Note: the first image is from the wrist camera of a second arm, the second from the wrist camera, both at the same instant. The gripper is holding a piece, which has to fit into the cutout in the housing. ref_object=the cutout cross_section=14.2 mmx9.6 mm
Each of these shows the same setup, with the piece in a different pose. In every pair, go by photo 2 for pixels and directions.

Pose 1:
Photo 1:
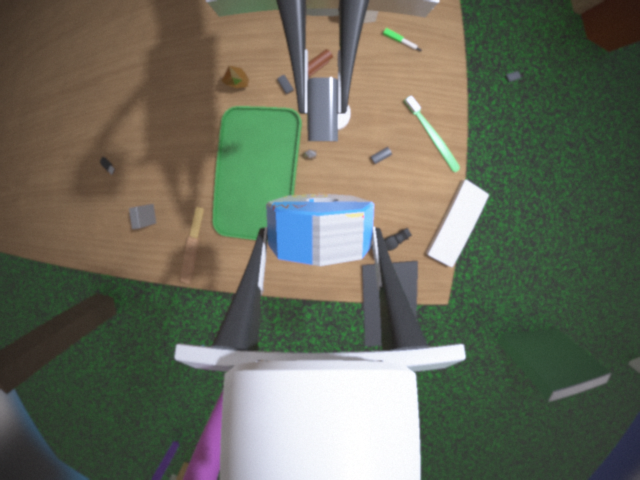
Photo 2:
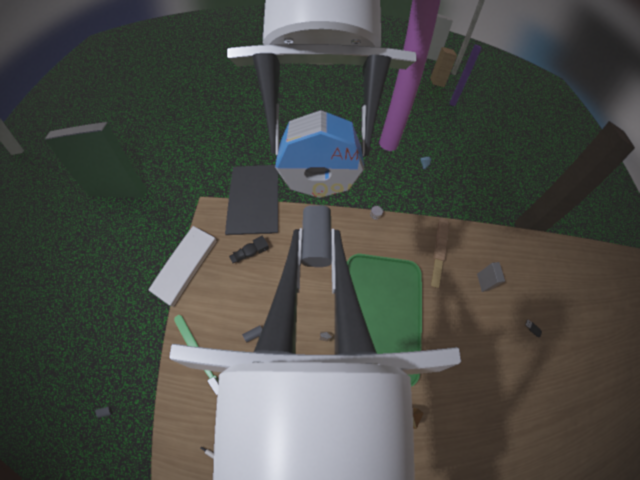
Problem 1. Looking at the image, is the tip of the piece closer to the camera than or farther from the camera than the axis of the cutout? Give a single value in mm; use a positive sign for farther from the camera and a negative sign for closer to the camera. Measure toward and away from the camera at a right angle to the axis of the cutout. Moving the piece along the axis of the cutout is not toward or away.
0.0
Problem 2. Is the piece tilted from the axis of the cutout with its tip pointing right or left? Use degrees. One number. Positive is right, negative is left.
0
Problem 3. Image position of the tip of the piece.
[317, 211]
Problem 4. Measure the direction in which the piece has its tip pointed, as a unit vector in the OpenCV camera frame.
[0.01, -0.83, 0.55]

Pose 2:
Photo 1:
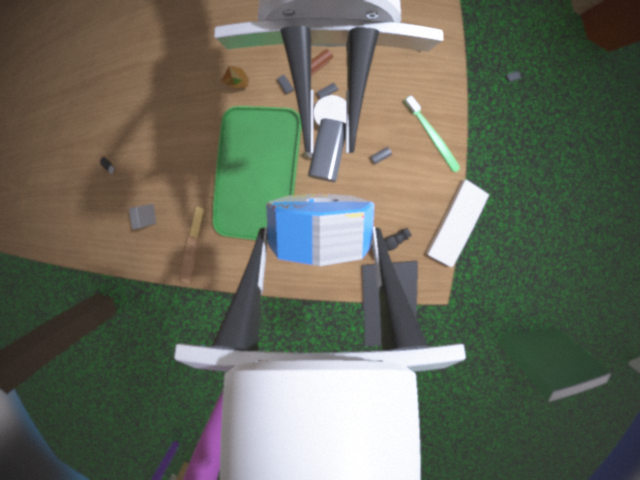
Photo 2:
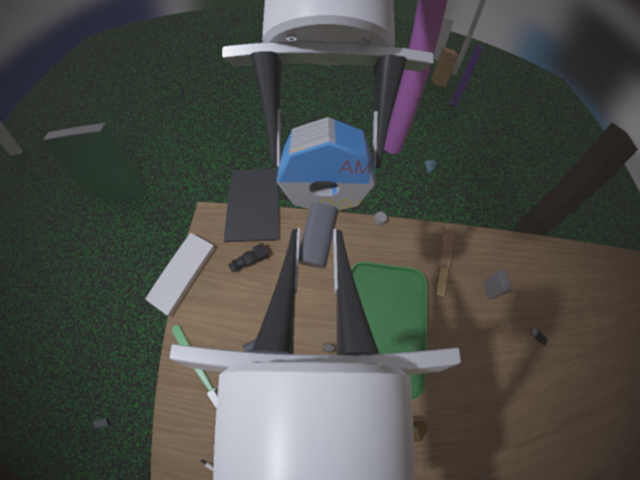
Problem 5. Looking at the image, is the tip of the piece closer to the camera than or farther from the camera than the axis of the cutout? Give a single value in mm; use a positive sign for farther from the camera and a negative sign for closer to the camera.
3.1
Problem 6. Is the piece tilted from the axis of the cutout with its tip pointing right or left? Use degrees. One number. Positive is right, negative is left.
13
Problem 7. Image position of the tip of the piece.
[324, 207]
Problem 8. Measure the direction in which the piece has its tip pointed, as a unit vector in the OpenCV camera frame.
[0.22, -0.93, 0.29]

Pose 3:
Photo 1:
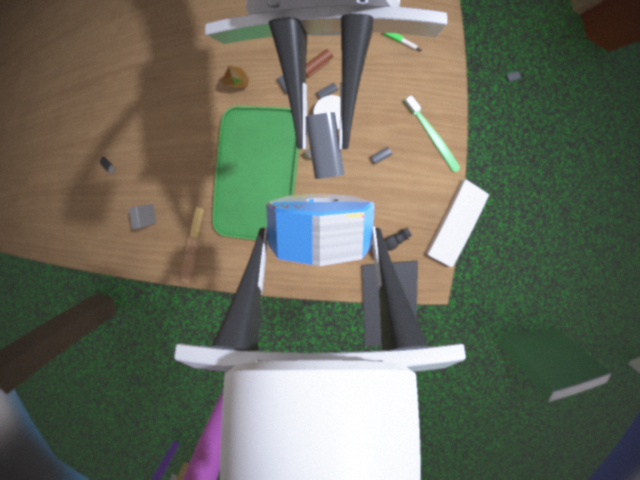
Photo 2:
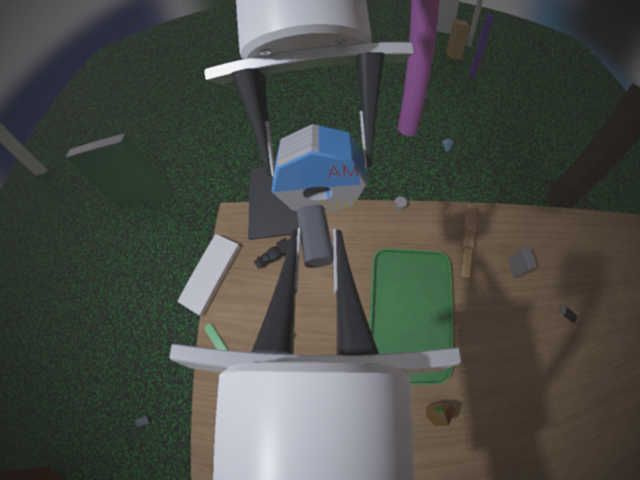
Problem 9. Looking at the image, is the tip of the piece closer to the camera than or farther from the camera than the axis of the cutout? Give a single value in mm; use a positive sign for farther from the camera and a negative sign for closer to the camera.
0.4
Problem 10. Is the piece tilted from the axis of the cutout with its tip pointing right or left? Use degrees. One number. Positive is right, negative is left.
-9
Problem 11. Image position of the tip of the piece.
[310, 210]
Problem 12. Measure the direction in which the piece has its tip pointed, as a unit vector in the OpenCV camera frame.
[-0.15, -0.84, 0.52]

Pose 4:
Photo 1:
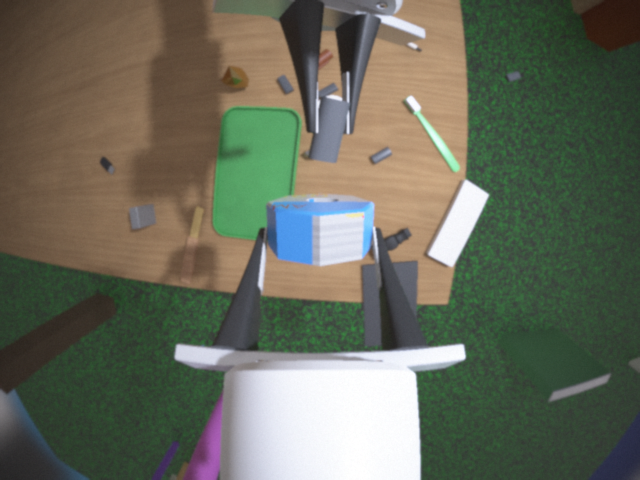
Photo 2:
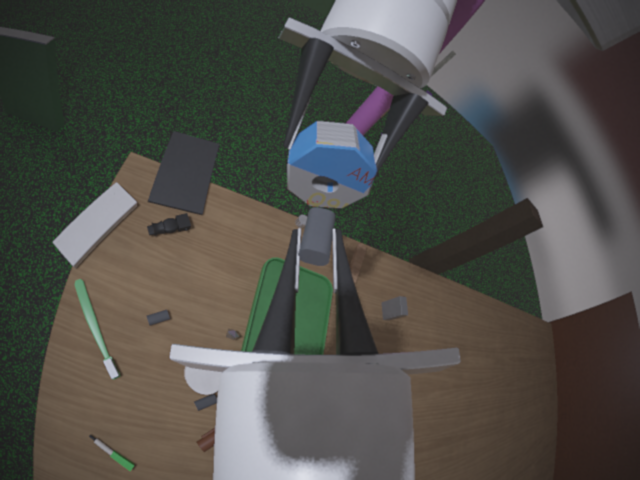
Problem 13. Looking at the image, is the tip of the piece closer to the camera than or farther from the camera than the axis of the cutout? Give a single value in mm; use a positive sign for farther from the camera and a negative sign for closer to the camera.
3.4
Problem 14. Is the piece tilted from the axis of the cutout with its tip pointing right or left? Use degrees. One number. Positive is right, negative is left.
7
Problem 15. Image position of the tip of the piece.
[321, 215]
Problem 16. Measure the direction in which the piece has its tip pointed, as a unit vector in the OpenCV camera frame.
[0.13, -0.69, 0.71]

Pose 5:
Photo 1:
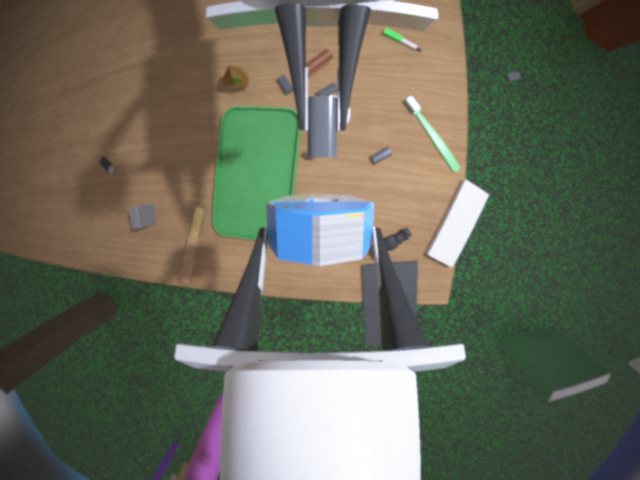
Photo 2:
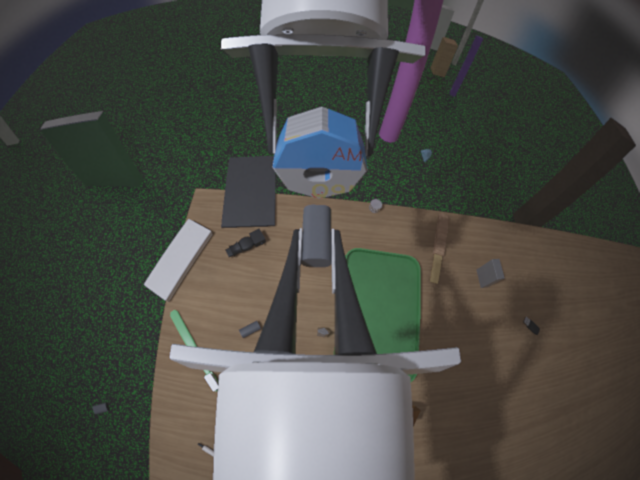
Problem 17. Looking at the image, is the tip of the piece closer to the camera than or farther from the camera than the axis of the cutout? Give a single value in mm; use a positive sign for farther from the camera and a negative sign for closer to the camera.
4.9
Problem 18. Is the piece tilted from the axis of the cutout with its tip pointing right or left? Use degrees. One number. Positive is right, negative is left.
0
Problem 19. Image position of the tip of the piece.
[317, 210]
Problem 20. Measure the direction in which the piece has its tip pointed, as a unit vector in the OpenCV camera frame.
[0.01, -0.86, 0.51]

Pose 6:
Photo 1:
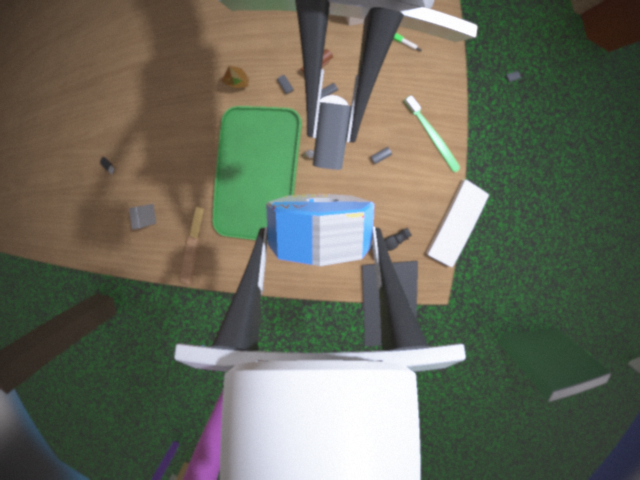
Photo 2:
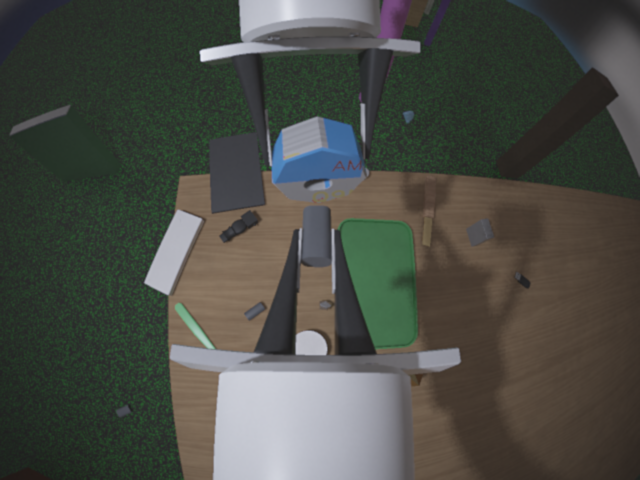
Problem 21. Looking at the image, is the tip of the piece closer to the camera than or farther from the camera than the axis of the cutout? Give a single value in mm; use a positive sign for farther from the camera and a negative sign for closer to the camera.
0.0
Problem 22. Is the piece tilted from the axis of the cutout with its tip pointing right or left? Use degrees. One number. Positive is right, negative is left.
6
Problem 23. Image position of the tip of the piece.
[317, 211]
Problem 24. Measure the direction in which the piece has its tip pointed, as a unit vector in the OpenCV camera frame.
[0.01, -0.83, 0.55]
